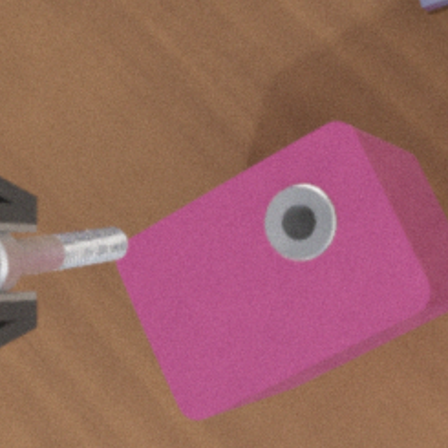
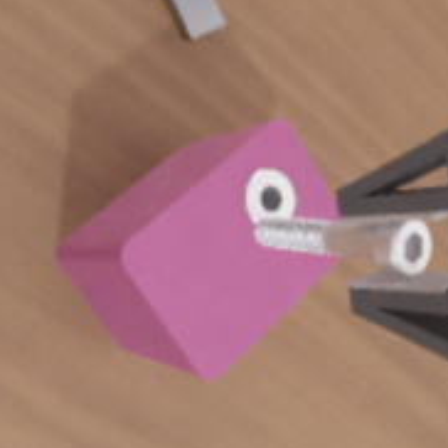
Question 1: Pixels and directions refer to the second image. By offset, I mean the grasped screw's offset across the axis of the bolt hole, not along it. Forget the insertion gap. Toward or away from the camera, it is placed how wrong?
Too much toward the camera
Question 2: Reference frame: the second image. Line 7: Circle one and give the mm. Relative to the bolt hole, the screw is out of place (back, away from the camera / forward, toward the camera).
Forward, toward the camera, 23.5 mm
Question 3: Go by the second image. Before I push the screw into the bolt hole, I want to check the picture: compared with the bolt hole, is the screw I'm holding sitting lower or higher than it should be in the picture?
lower
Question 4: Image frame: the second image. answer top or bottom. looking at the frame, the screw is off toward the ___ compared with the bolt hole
bottom
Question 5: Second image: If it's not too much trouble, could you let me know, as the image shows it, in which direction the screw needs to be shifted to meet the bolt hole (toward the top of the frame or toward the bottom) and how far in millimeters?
Toward the top of the frame, 6.8 mm
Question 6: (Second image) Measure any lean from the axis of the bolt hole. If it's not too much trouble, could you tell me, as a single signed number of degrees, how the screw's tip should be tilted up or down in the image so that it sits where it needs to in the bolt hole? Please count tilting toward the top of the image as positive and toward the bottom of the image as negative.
-5.2°
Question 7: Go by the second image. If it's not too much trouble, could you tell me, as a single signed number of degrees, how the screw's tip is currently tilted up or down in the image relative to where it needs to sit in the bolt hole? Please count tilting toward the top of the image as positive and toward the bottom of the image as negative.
+5.2°
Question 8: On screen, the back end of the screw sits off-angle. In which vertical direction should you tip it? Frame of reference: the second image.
Up
